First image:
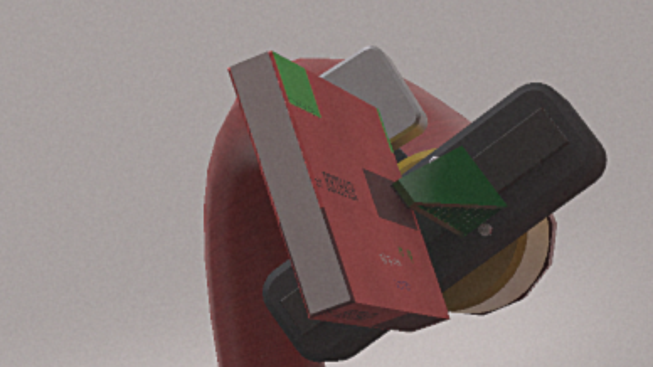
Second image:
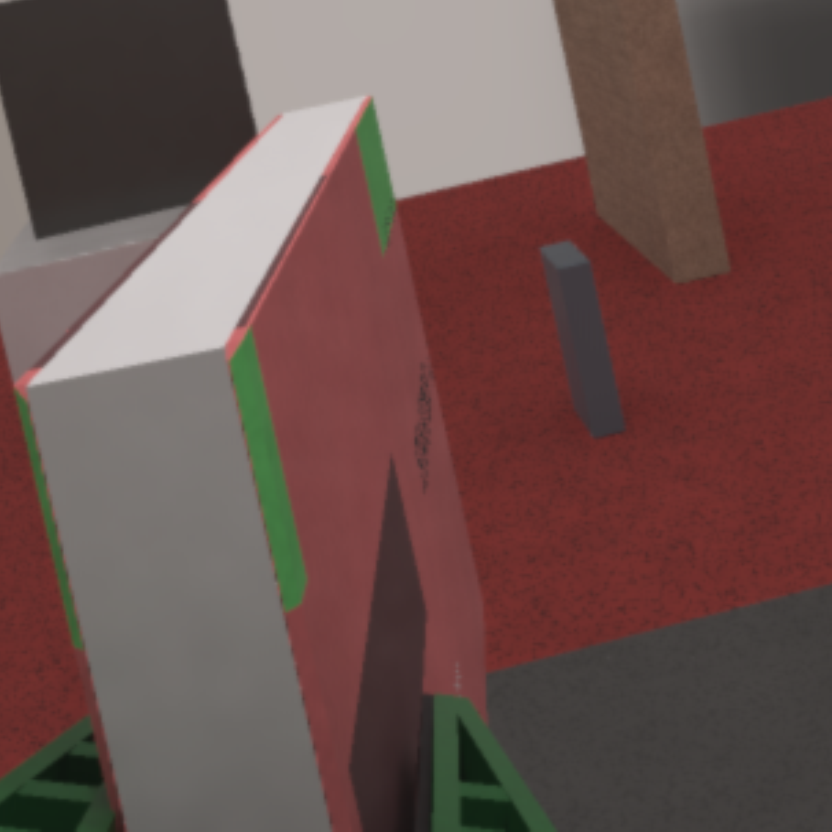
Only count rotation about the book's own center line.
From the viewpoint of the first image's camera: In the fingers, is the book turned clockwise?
Yes
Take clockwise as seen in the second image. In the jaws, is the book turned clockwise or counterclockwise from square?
Counterclockwise
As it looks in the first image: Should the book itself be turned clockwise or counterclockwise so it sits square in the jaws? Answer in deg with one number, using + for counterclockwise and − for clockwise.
17
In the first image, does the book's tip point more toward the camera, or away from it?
Toward
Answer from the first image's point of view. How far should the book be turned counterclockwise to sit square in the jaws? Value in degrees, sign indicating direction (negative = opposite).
17
